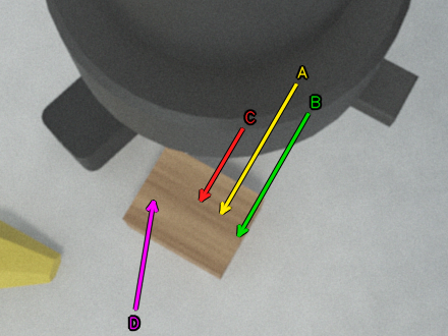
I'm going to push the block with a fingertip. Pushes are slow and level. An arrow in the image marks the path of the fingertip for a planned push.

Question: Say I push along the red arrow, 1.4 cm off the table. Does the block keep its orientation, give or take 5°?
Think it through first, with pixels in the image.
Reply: The push goes from (242, 129) to (201, 199).
In the image, it goes mostly down.
The center of mass is at (194, 213).
The push's line passes through the center of mass.
Pushing down, through the center of mass, slides it with almost no turn.
Answer: Yes.
